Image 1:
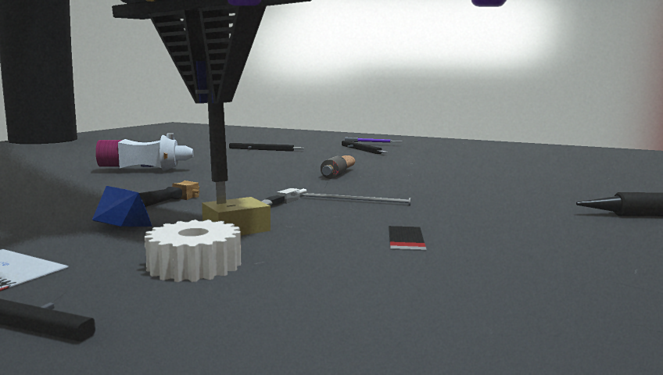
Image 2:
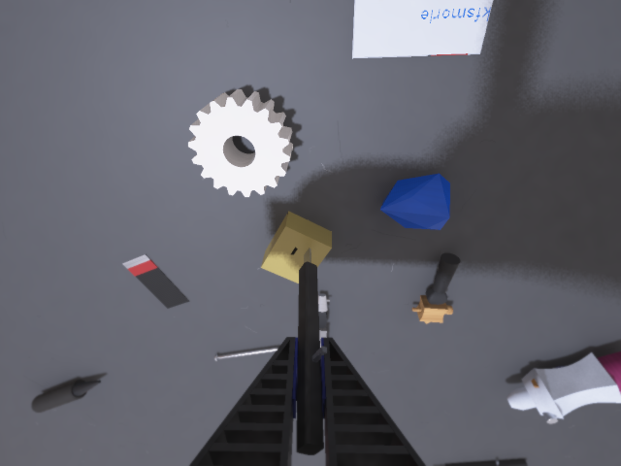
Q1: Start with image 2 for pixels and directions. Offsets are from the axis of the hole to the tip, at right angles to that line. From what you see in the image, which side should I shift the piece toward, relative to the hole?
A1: The left

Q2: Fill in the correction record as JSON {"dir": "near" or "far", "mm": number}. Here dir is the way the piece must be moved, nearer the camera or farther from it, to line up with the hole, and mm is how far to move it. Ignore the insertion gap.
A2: {"dir": "far", "mm": 1.1}

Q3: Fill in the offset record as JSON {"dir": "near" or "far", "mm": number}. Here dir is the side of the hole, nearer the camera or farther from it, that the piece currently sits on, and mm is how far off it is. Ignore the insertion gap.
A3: {"dir": "near", "mm": 1.1}

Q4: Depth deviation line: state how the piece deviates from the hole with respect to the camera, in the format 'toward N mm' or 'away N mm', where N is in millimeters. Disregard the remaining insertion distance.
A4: toward 1.1 mm

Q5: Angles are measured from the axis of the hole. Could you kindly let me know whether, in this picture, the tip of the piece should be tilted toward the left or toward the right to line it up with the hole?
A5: The tip should be tilted toward the right.

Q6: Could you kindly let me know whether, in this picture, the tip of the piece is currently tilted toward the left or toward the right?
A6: The tip is tilted toward the left.

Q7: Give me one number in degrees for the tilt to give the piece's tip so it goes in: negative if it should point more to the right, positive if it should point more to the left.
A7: -3°
